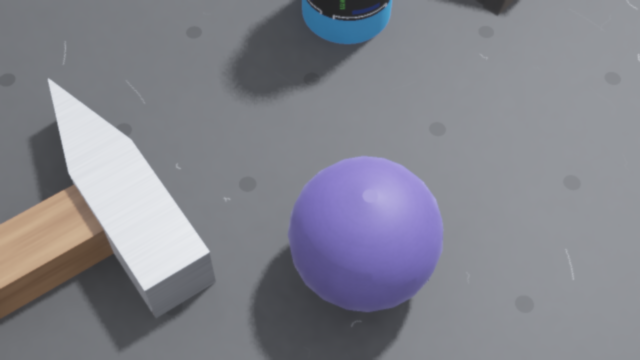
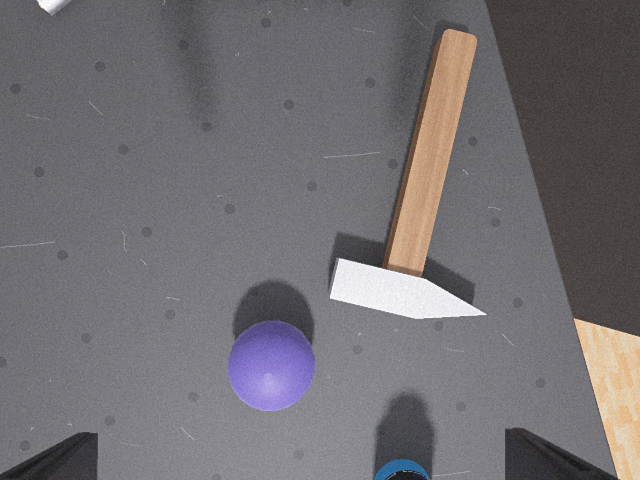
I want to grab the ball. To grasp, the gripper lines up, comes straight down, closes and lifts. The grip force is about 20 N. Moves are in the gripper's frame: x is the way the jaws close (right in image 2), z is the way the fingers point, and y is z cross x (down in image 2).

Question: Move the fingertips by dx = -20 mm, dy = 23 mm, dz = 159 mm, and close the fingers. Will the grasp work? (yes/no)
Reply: yes
